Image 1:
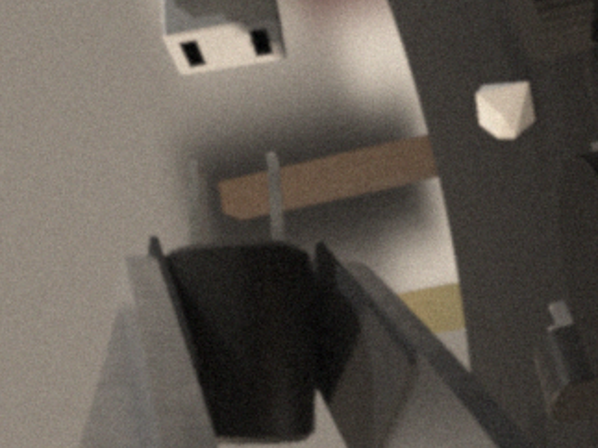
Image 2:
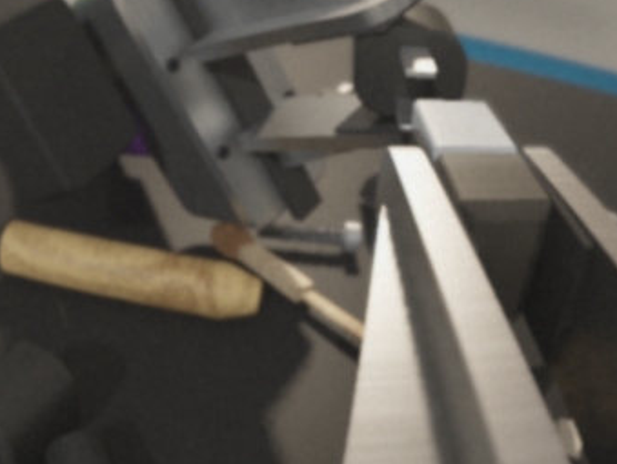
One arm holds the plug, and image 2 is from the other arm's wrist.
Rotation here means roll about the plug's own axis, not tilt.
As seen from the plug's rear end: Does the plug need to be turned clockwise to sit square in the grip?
Yes
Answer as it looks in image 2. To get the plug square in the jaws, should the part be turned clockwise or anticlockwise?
Anticlockwise
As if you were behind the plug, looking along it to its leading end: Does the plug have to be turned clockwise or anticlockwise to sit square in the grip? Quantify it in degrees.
Clockwise, 27°
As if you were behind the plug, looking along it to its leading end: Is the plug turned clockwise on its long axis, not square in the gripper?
No
